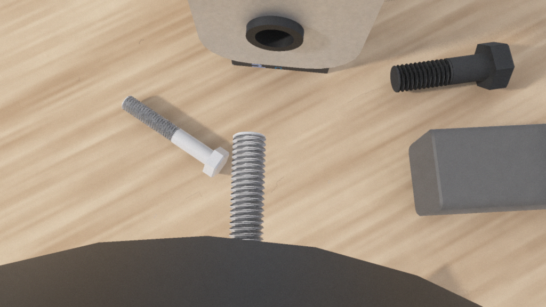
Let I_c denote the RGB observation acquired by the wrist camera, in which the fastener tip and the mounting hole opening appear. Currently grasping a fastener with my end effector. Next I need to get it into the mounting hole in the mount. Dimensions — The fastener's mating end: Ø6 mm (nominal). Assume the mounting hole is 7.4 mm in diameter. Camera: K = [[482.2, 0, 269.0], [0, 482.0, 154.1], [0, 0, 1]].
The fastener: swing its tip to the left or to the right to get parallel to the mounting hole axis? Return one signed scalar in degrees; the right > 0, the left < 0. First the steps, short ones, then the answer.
Tip at (249, 136)
10 mm back along its center line: (247, 192)
If it were straight, that would be at (243, 192)
The difference has a component of 4.1 px to the right
At about 5.87 px/mm, that's 4.1 / 5.87 = 0.7 mm
Its back end leans asin(0.7 / 10) = 4° that way, so its tip points to the left
Answer: 4
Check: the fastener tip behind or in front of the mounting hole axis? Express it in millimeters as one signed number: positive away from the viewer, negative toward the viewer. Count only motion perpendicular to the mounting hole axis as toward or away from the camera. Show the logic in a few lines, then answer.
Tip at (249, 136), mounting hole at (274, 38)
Gap along the axis ≈ 19.6 mm
Pushed straight in, it lands at (260, 33)
Its miss has a component of 3.5 px toward the viewer
Scale that way ≈ 2.44 px/mm
Offset = 3.5 / 2.44 = 1.4 mm
Answer: -1.4
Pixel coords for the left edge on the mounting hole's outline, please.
(254, 36)
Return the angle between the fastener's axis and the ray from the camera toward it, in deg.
73°
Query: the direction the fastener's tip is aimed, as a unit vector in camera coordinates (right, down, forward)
[0.02, -0.97, 0.26]
